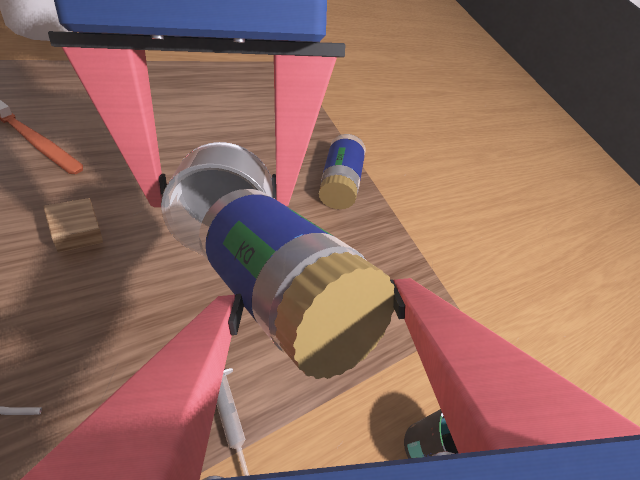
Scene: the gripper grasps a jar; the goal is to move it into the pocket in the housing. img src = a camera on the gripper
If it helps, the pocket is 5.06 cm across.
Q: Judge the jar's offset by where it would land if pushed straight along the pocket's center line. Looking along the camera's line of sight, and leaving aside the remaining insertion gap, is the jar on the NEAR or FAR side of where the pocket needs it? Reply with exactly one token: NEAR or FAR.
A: NEAR
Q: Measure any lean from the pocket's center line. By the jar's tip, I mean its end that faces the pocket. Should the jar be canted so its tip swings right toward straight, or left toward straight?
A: Right
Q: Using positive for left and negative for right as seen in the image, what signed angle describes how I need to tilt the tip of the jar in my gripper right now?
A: -26.1°
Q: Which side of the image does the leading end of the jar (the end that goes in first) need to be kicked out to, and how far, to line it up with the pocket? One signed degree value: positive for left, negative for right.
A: -26.1°
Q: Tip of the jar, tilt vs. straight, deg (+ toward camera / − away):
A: -16.4°
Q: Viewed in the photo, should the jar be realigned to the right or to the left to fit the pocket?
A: Left
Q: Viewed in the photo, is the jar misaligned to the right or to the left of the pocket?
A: Right
